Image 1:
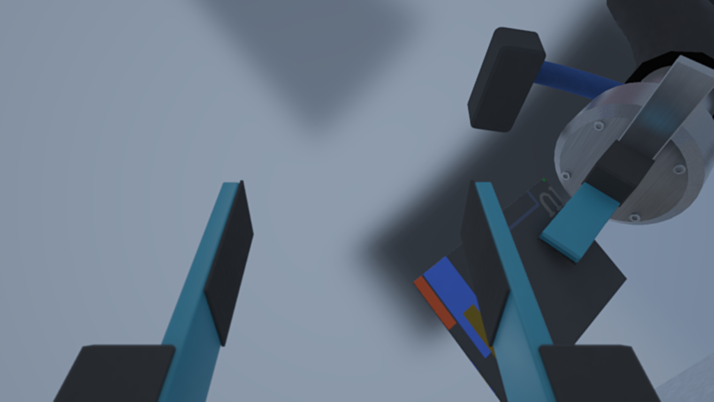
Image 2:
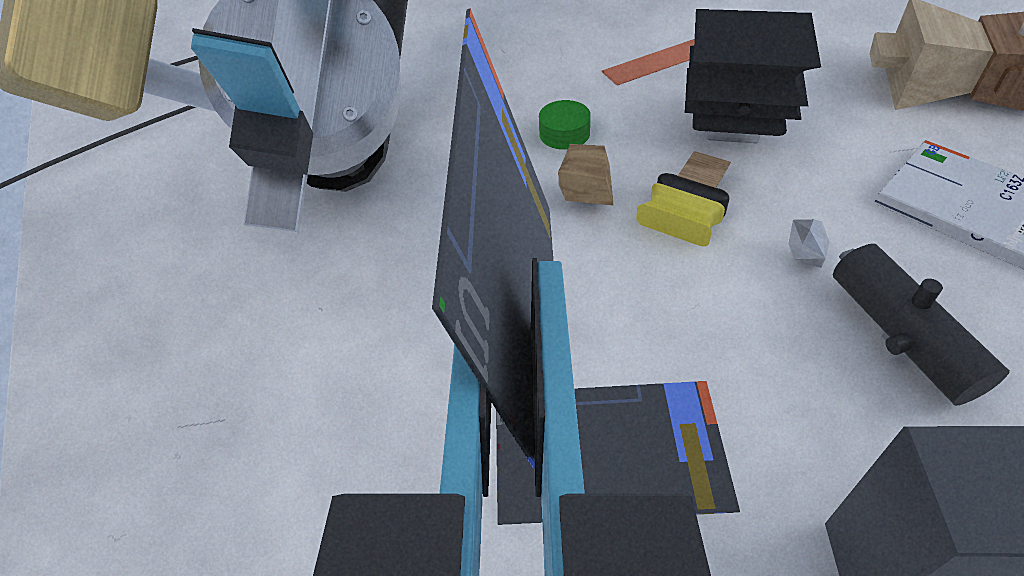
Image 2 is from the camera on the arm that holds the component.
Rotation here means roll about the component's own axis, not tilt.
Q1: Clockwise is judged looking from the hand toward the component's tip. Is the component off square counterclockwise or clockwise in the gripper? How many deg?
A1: Counterclockwise, 19.7°
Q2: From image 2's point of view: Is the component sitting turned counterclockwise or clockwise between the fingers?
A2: Counterclockwise
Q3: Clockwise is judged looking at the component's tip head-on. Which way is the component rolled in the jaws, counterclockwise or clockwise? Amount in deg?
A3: Clockwise, 19.7°
